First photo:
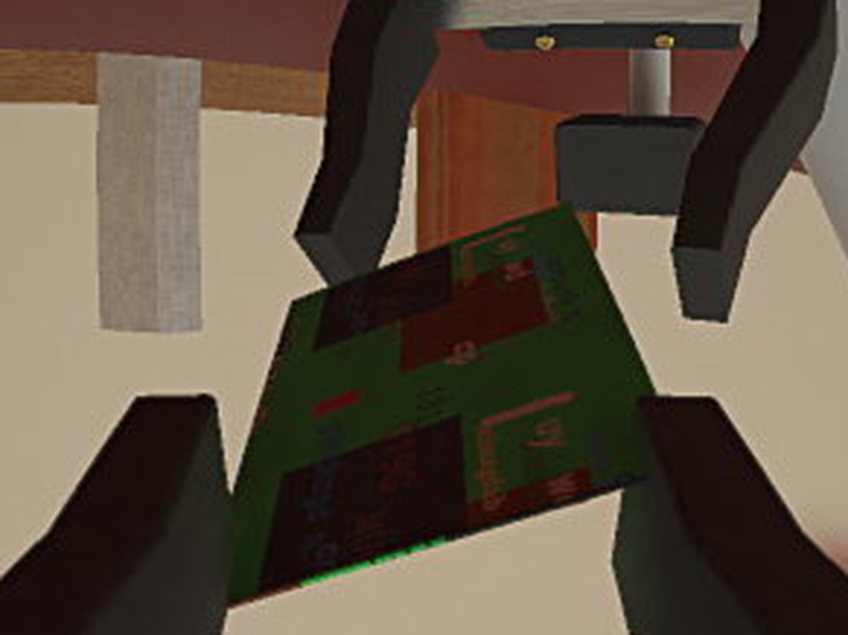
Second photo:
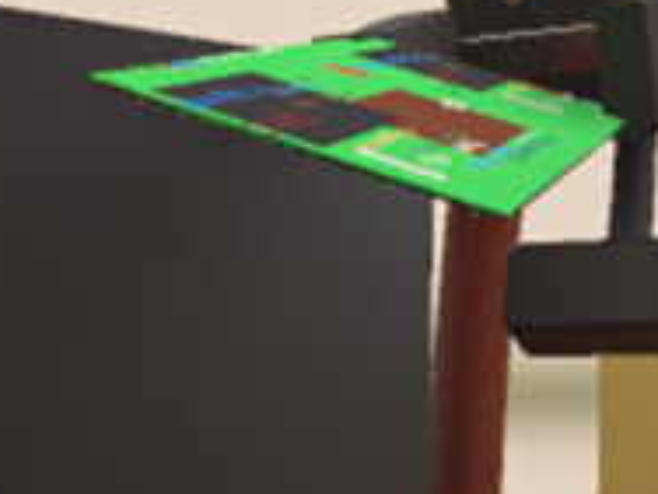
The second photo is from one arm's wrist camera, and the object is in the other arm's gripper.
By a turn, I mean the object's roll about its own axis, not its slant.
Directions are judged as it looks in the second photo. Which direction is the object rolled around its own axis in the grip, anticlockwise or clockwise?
Clockwise
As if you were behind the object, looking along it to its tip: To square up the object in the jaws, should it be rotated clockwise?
Yes
